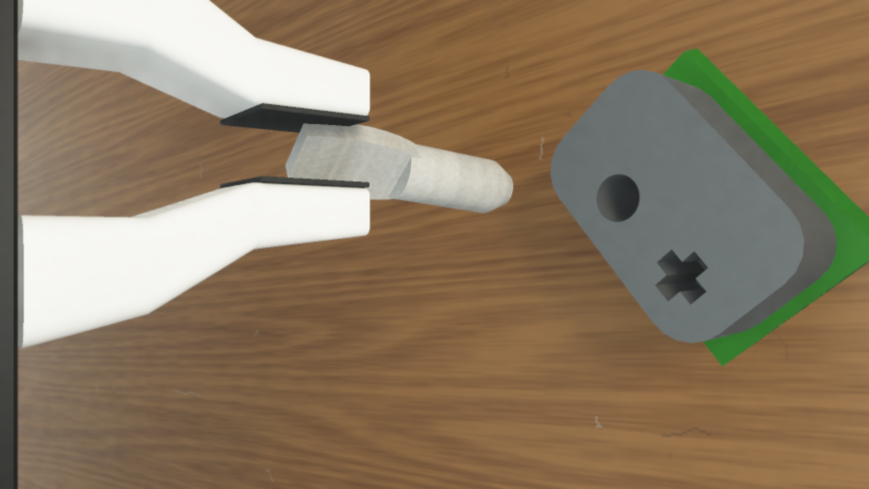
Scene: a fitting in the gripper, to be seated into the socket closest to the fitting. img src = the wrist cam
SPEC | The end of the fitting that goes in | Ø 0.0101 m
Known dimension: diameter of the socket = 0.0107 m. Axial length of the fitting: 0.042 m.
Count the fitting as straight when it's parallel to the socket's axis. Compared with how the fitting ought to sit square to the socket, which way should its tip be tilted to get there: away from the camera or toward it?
Away from the camera
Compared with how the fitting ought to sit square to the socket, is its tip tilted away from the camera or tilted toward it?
Toward it
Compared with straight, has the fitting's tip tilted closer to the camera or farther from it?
Closer to the camera.
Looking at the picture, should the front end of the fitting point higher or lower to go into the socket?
higher
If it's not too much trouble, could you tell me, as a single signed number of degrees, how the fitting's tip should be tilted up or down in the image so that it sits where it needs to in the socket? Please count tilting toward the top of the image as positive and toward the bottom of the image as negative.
+4.7°
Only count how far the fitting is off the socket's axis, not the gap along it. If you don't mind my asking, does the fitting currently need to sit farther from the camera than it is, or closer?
closer
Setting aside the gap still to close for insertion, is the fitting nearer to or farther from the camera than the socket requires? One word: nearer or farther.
farther
